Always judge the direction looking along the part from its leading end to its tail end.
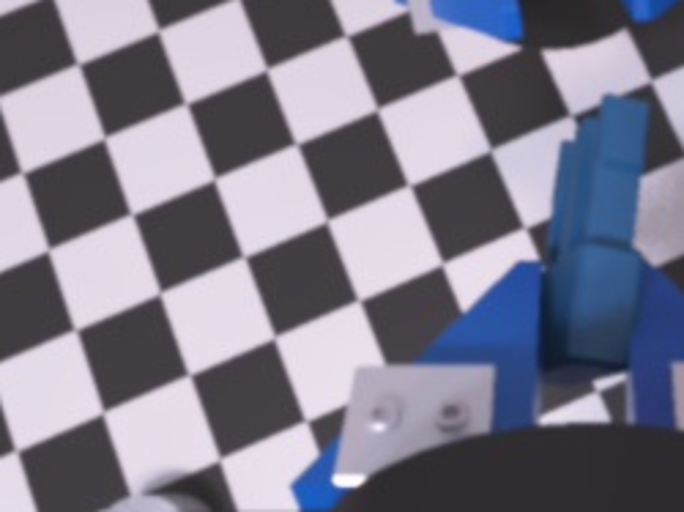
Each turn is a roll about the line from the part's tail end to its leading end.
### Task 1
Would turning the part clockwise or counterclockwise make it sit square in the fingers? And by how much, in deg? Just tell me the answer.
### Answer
17.0° clockwise
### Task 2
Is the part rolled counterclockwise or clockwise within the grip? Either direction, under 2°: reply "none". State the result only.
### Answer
Counterclockwise
